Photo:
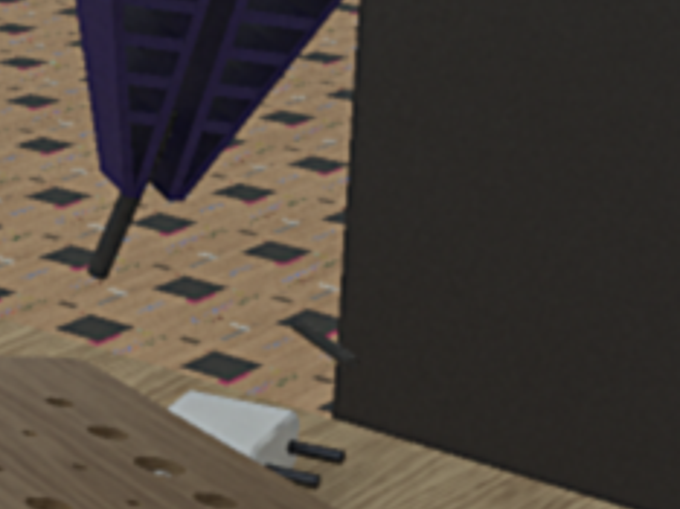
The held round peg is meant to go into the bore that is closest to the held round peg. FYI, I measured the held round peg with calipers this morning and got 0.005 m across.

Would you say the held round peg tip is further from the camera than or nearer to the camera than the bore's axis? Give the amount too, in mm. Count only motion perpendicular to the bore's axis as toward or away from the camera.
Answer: Unclear from this view: somewhere between 12 mm nearer and 1 mm nearer. A closer look or another angle would help.

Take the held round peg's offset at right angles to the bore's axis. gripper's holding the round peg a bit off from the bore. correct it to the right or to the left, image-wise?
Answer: to the left

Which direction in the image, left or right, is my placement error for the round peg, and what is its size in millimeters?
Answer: Right, 3 mm

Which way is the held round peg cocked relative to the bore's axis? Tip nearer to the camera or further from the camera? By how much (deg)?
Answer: Hard to tell from this view: somewhere between 1.0° nearer and 29.0° further. A closer look or another angle would help.

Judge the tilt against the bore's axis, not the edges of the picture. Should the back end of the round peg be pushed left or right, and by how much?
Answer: Left, 11.3°

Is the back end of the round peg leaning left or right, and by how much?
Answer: Right, 11.3°

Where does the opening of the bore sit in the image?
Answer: [59, 402]

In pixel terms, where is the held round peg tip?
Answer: [96, 275]

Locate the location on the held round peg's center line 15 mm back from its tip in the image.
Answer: [122, 214]

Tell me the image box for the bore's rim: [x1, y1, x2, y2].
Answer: [45, 397, 74, 407]

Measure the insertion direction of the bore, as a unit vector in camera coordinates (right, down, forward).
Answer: [-0.18, 0.93, 0.32]

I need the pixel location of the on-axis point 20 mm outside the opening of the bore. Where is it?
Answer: [76, 315]

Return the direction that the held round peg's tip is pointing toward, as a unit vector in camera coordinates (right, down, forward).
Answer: [-0.35, 0.80, 0.48]

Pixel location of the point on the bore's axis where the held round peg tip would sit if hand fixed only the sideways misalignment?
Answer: [85, 268]

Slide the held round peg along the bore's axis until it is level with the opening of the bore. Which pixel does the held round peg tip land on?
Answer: [69, 411]
